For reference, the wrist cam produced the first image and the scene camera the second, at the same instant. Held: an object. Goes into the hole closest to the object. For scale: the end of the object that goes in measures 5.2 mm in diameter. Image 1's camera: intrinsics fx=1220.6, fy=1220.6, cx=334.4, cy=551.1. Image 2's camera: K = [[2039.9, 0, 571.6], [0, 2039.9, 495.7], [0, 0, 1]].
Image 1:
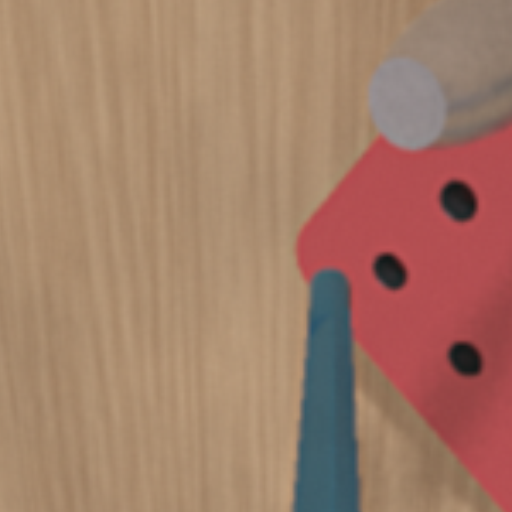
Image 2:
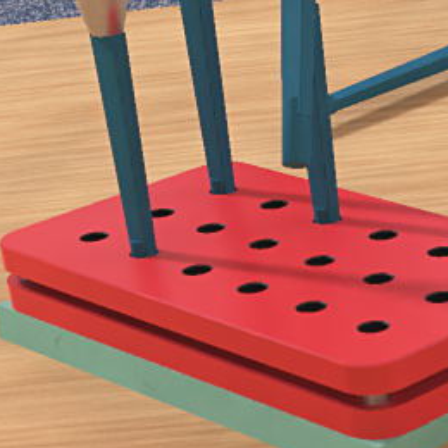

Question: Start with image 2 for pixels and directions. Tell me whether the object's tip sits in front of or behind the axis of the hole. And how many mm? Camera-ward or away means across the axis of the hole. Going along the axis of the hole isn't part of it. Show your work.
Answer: Image 2: leading end at [295, 165], hole at [311, 306]
Image 1: leading end at [329, 285], hole at [458, 201]
Let g be the gap along the axis, d the offset away from image 2's camera, and s the offset to the right in image 2
s ≈ 0.5 mm
In image 2 it looks 25.5 mm out along the axis: 0.93 g + 0.36 d = 25.5
In image 1 it looks 18.7 mm out along the axis: 0.58 g - 0.7 d + 0.41 s = 18.7
Solving: g = 28.5 mm, d = -2.8 mm
Answer: 2.8 mm in front
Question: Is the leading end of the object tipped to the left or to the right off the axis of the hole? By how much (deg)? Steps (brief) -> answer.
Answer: Leading end at [295, 165]
20 mm back along its center line: [297, 57]
If it were straight, that would be at [281, 56]
The difference has a component of 15.6 px to the right
At about 5.63 px/mm, that's 15.6 / 5.63 = 2.8 mm
Its back end leans asin(2.8 / 20) = 8° that way, so its leading end points to the left
Answer: 8 degrees left
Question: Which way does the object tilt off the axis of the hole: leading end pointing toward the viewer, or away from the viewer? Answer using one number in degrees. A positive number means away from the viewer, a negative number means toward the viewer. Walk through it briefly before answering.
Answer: If it were straight, the object would be seen about 73° from end-on
It's seen about 104° from end-on
Its back end leans 104 - 73 = 31° away from the viewer, so its leading end points toward the viewer
Answer: -31
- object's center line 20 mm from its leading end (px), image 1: [328, 371]
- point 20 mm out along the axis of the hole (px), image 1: [382, 256]
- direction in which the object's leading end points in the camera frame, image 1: [0.01, -0.65, 0.76]
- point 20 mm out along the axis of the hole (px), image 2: [298, 205]
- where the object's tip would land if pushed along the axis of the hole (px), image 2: [314, 311]
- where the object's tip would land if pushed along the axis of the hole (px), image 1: [442, 205]
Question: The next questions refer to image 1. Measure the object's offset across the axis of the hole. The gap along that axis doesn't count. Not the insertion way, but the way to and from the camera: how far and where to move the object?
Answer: 2.6 mm closer to the camera
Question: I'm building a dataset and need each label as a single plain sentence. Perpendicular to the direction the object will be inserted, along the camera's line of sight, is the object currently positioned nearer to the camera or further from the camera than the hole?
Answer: It is positioned further from the camera.
